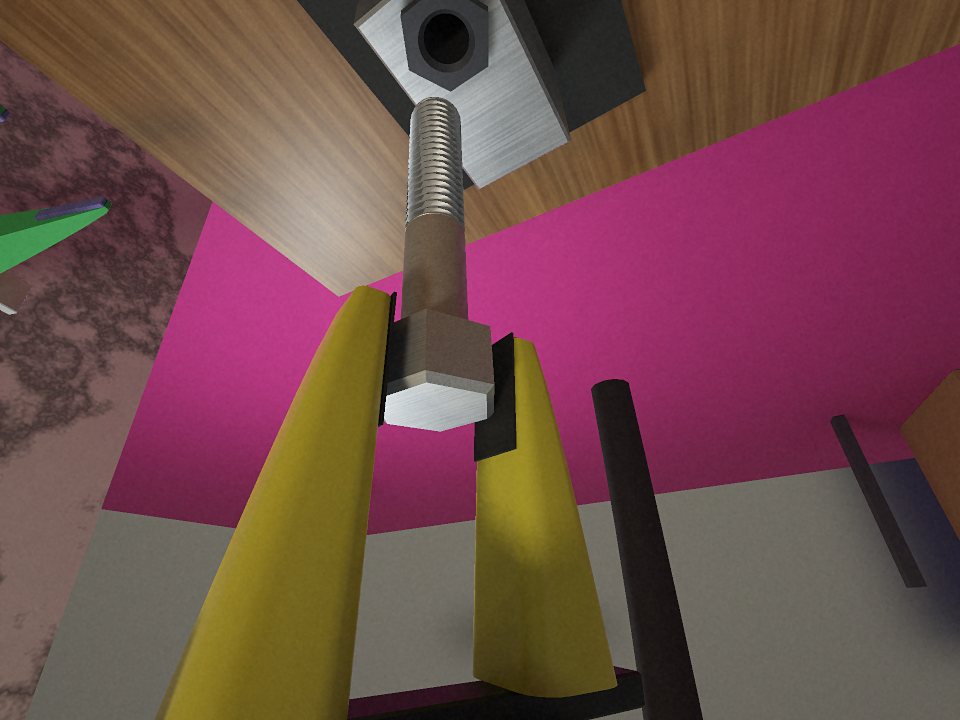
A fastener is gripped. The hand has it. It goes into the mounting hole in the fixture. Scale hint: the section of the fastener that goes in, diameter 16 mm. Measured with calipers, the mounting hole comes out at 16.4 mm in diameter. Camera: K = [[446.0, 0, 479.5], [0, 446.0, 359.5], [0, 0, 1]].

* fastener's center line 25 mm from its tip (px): (435, 172)
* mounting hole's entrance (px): (446, 42)
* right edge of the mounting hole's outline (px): (469, 43)

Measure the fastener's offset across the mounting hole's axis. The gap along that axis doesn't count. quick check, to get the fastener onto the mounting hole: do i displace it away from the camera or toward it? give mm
toward the camera, 2.5 mm

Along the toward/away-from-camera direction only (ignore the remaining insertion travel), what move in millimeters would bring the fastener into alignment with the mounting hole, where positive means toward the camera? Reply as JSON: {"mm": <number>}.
{"mm": 2.5}
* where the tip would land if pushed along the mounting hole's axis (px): (436, 49)
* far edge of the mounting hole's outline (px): (446, 67)
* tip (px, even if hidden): (436, 120)
